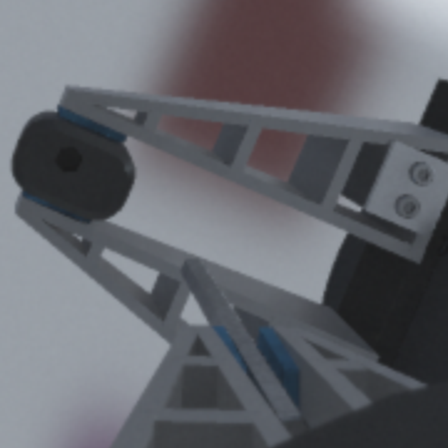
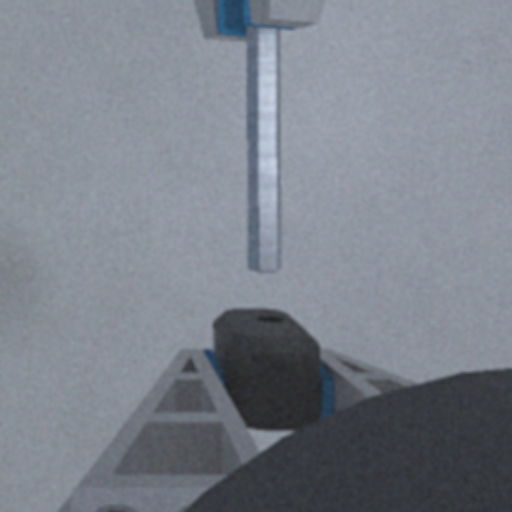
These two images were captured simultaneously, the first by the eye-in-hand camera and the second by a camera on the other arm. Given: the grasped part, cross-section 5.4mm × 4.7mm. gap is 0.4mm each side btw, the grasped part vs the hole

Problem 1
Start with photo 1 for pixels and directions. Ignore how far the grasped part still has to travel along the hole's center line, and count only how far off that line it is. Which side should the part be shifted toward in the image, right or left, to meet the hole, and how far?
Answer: Left, 25.2 mm
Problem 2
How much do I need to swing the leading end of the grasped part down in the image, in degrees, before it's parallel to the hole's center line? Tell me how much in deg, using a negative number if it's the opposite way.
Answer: +1
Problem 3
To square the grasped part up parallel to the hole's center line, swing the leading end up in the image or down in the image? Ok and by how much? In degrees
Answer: down, 1°
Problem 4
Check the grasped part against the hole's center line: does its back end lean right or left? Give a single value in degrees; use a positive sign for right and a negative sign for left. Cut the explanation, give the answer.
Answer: +2
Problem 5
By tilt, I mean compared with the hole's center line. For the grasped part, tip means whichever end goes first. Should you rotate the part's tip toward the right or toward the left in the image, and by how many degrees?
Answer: Toward the right, 2°
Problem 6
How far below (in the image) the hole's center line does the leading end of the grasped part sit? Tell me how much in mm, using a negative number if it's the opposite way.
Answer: +19.7
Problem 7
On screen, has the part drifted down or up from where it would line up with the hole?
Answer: Down
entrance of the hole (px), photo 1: [68, 159]
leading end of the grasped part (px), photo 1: [192, 269]
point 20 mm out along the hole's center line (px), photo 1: [70, 177]
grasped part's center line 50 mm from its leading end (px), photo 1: [259, 379]
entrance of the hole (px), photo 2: [270, 319]
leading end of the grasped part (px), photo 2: [264, 269]
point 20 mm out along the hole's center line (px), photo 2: [269, 221]
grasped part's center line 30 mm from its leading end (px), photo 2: [263, 81]
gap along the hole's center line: 15.4 mm
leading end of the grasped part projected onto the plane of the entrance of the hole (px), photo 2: [265, 368]
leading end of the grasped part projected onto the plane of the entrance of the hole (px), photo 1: [182, 248]
